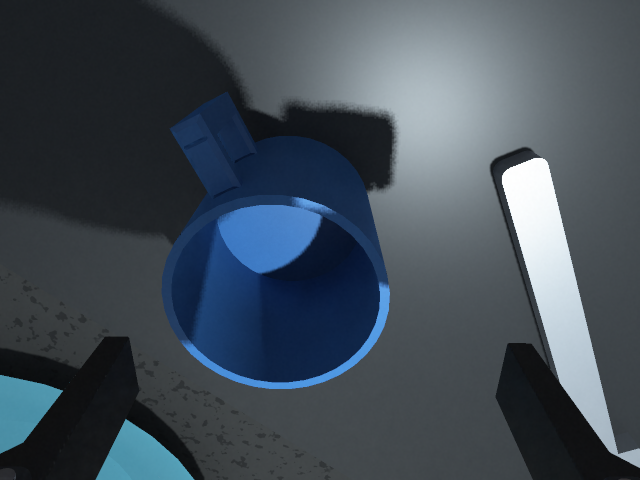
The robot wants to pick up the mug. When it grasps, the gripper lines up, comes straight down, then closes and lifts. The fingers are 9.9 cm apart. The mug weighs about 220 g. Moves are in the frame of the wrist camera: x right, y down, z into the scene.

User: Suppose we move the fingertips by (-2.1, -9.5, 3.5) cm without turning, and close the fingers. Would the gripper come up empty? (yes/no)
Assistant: yes

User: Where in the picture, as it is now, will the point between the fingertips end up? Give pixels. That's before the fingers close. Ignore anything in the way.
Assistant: (258, 63)

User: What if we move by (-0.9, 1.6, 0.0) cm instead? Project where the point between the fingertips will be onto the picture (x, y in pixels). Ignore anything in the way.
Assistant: (283, 428)

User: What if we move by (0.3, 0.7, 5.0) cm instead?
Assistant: (326, 350)

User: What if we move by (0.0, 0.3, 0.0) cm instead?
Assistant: (317, 377)

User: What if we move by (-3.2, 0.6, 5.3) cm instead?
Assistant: (233, 346)

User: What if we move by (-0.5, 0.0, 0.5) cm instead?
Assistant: (298, 363)

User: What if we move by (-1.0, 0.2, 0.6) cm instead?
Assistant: (281, 368)

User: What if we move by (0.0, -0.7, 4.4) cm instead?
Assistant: (318, 317)
